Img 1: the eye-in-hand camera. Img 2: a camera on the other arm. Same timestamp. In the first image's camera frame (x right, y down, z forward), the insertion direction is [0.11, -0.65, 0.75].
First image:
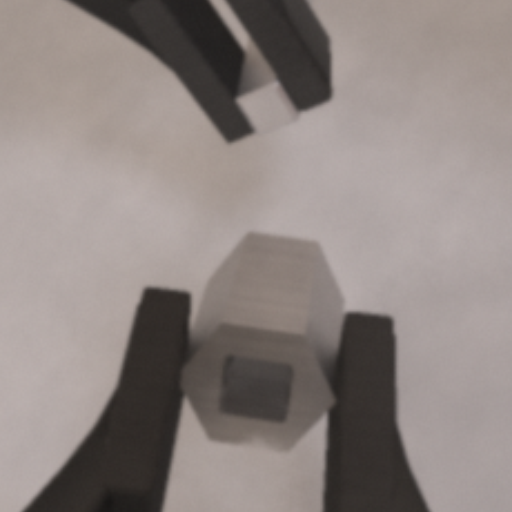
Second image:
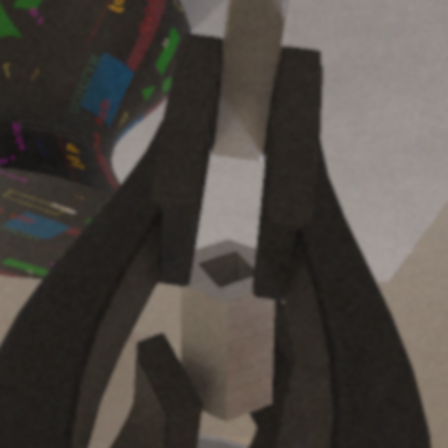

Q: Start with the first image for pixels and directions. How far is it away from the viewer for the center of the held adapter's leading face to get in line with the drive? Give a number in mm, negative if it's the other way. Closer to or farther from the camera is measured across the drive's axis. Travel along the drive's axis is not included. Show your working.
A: The first image: leading end at [276, 289], drive at [267, 112]
The second image: leading end at [228, 268], drive at [239, 144]
Let g be the gap along the axis, d the offset away from the first image's camera, and s the offset to the right in the first image
s ≈ 5.7 mm
In the first image it looks 28.6 mm out along the axis: 0.54 g + 0.84 d - 0.02 s = 28.6
In the second image it looks 26.6 mm out along the axis: 0.75 g - 0.55 d - 0.38 s = 26.6
Solving: g = 43.1 mm, d = 6.5 mm
=> -6.5

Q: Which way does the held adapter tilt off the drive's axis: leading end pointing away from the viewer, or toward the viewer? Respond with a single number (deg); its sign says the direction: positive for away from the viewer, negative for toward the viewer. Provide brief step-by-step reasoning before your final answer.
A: Leading end at [276, 289]
30 mm back along its center line: [256, 385]
If it were straight, that would be at [260, 426]
The difference has a component of 34.3 px toward the viewer
At about 4.69 px/mm, that's 34.3 / 4.69 = 7.3 mm
Its back end leans asin(7.3 / 30) = 14° that way, so its leading end points away from the viewer
=> 14

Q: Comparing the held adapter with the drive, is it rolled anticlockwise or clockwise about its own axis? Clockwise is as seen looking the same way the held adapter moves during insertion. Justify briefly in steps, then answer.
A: Across its leading end, its midline runs from [212, 280] to [340, 298]
Matched to the drive, that would run from [220, 313] to [334, 264]
So it's rolled about 34° clockwise
=> Clockwise
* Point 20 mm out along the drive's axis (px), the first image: [258, 172]
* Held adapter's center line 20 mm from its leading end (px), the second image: [227, 344]
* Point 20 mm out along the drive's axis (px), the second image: [229, 221]
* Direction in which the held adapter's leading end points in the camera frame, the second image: [0.00, -0.94, -0.34]
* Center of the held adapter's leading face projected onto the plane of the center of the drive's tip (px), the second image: [248, 115]
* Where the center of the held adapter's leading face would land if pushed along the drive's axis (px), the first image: [292, 143]
